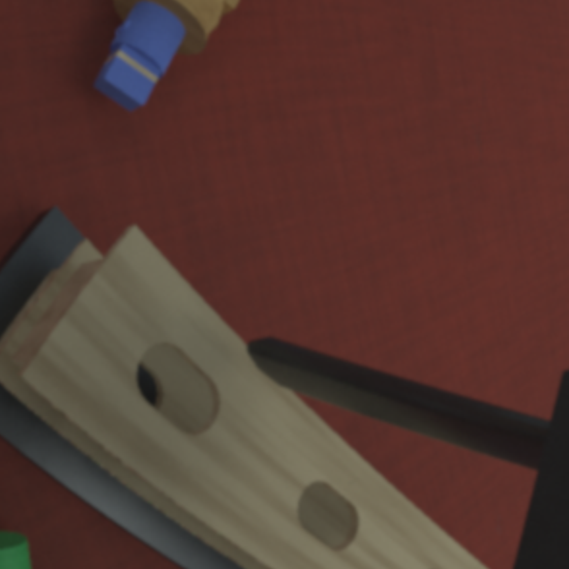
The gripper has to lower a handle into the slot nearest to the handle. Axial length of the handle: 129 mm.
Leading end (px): (256, 355)
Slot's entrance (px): (179, 389)
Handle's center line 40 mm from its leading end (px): (502, 434)
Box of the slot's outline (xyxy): [136, 342, 220, 434]
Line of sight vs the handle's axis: 53°
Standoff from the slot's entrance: 7 mm
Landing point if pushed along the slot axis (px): (231, 354)
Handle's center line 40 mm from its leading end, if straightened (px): (468, 362)

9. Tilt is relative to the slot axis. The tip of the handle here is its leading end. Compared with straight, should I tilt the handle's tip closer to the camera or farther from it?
Farther from the camera.

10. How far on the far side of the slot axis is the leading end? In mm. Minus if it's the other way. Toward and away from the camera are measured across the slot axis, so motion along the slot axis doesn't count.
9

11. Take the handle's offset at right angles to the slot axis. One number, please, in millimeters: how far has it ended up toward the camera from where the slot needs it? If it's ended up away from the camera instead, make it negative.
-9 mm

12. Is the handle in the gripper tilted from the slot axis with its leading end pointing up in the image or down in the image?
Up

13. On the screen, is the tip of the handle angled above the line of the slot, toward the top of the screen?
Yes

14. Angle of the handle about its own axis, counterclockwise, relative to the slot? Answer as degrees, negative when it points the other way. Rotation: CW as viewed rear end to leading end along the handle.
-1

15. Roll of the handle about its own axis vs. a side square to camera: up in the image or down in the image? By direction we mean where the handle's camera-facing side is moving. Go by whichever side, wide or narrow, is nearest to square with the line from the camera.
Up
